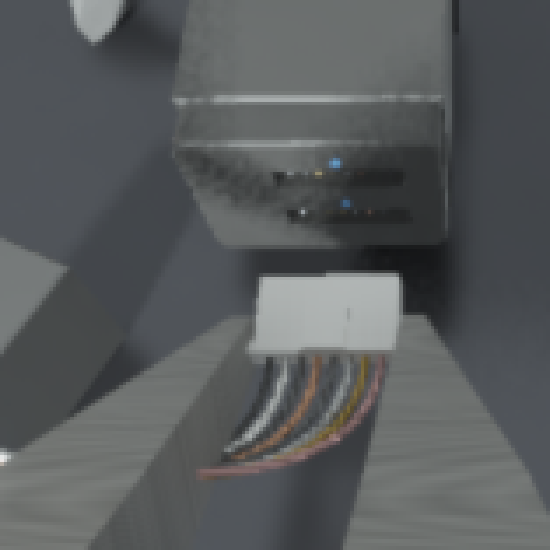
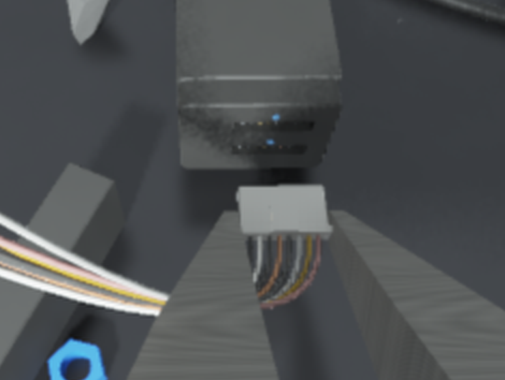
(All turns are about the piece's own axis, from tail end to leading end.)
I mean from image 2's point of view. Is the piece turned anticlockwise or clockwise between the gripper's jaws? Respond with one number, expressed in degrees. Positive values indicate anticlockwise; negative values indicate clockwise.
0.0
